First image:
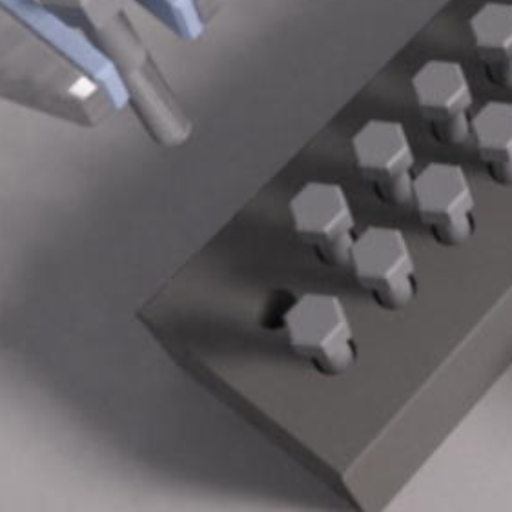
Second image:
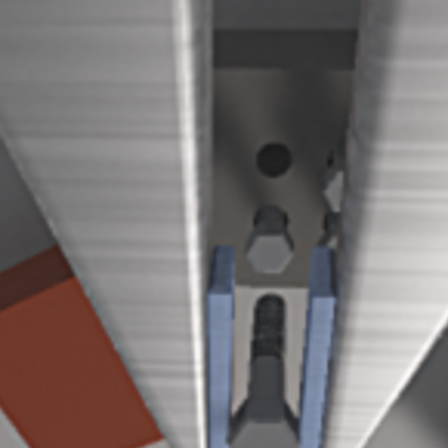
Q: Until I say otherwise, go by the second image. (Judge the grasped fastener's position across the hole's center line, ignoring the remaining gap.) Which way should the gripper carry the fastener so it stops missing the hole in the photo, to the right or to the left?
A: It should carry it to the left.
